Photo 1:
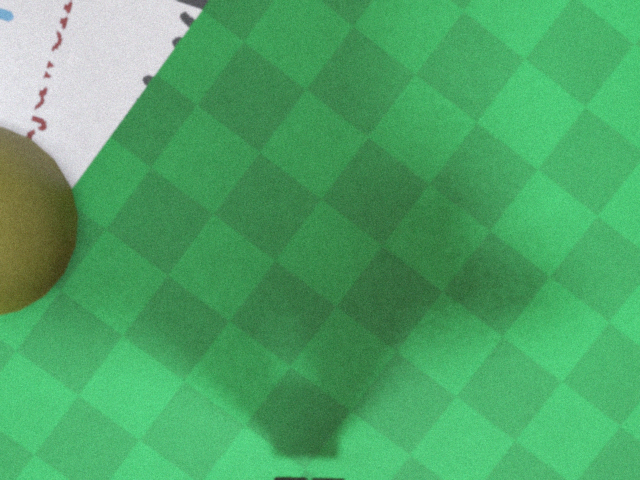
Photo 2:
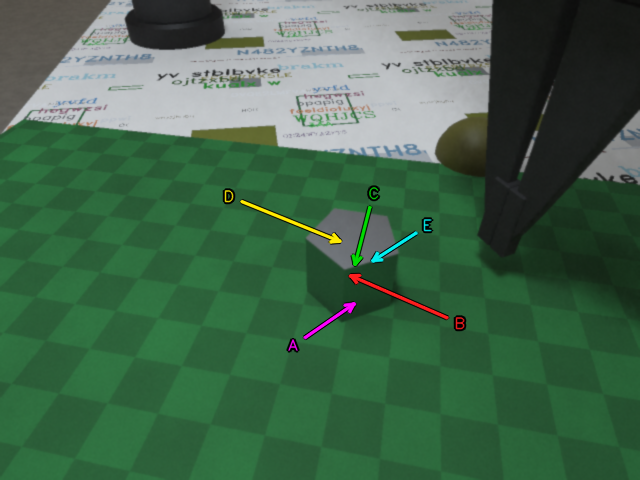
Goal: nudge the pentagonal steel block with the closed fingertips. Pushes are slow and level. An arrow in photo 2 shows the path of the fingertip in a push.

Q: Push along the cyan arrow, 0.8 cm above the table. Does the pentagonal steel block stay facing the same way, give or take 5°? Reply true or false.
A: true
